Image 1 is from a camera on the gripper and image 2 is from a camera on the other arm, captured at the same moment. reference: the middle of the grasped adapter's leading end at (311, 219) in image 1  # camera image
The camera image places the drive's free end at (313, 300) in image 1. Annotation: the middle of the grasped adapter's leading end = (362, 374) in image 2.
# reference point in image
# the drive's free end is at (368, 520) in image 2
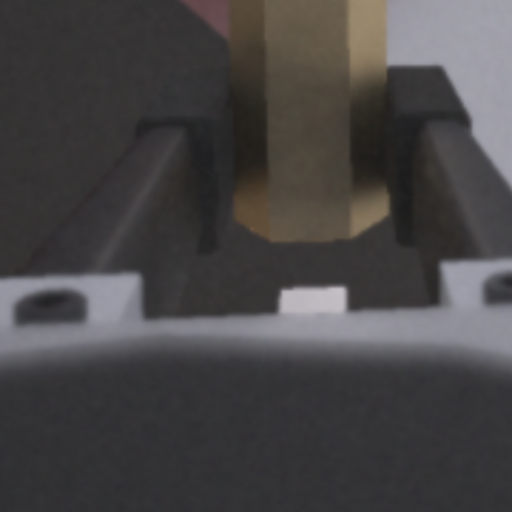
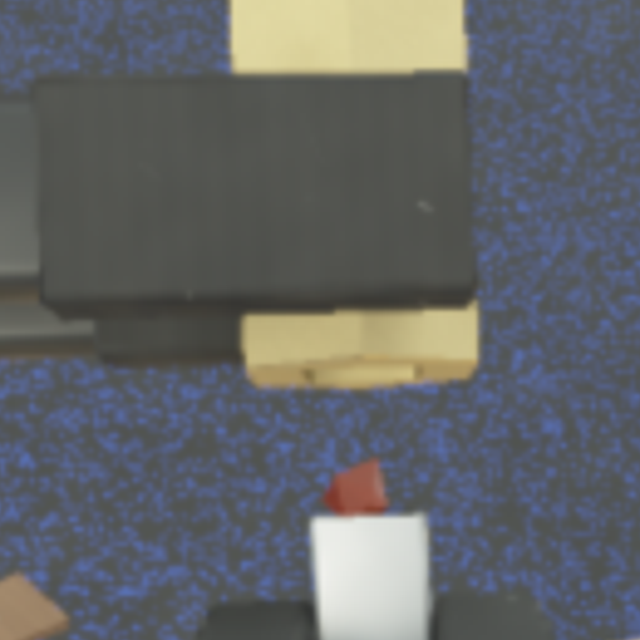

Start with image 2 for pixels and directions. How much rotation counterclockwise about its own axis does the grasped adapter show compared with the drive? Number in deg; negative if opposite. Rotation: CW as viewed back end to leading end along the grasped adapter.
0
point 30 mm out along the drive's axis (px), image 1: (309, 100)
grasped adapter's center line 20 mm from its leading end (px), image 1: (309, 83)
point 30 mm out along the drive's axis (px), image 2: (354, 170)
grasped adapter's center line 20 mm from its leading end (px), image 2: (352, 142)
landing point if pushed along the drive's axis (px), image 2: (369, 520)
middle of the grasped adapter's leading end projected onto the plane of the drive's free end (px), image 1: (313, 300)

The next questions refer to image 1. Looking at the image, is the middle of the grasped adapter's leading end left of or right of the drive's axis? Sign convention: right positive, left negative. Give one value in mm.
0.0

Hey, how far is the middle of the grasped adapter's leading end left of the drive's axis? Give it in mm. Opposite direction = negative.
0.0
